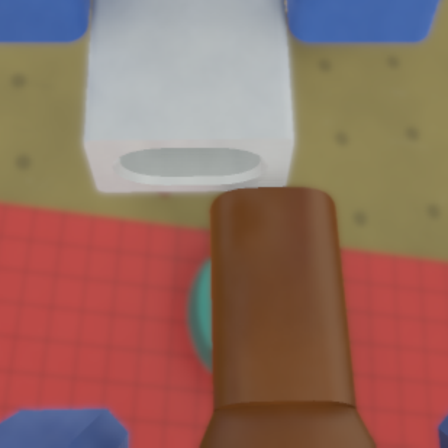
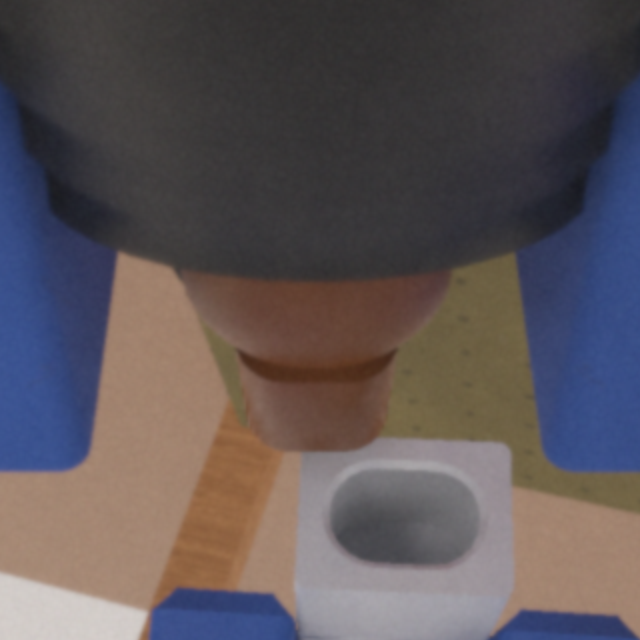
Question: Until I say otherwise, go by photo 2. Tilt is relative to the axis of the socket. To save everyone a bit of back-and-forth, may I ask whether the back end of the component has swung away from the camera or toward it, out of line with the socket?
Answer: Toward

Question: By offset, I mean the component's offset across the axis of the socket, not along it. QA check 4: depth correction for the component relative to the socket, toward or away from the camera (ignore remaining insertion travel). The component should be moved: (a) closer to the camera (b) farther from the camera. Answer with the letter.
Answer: a

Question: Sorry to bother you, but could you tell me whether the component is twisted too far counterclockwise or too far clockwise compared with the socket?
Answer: Counterclockwise

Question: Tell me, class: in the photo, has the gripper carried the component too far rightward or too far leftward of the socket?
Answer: It has carried it too far leftward.
